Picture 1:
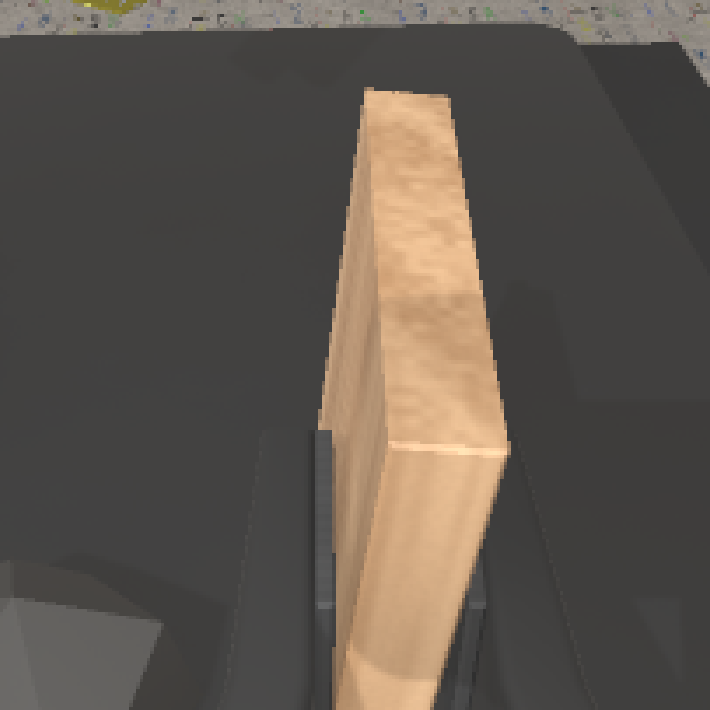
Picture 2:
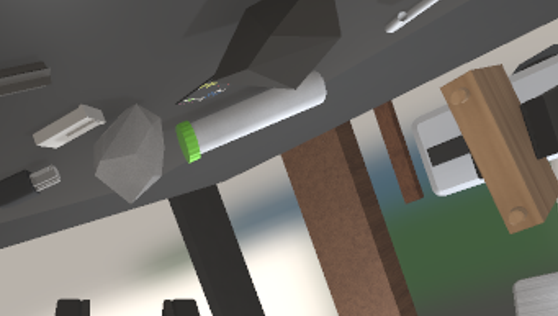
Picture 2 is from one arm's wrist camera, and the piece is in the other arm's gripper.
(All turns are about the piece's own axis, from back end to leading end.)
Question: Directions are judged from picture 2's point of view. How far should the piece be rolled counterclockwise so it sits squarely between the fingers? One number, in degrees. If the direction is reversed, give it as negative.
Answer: -6
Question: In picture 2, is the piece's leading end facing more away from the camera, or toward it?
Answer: toward
